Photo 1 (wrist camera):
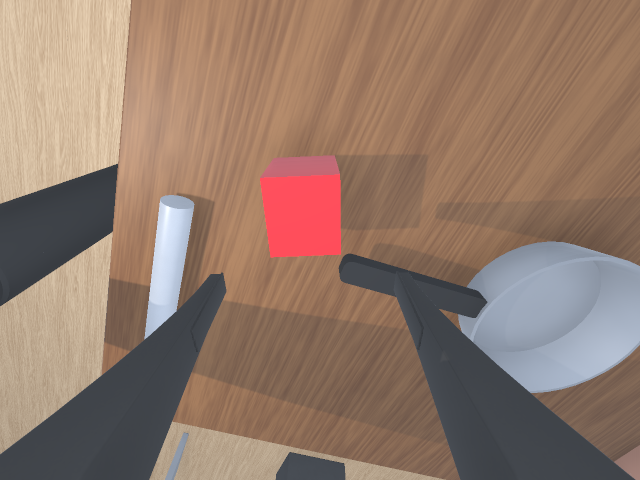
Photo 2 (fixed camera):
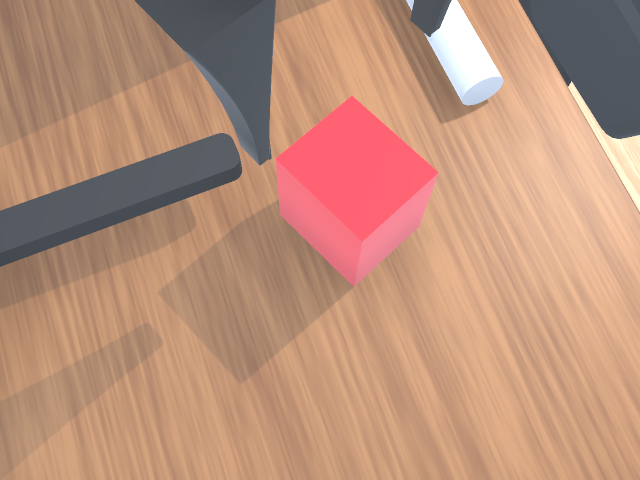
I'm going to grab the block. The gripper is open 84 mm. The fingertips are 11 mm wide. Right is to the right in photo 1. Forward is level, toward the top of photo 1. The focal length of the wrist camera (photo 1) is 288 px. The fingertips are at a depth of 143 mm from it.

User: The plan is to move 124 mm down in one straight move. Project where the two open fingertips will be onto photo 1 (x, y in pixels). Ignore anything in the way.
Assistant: (265, 200) and (360, 199)

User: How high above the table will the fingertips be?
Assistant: 7 mm

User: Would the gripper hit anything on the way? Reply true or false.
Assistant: false
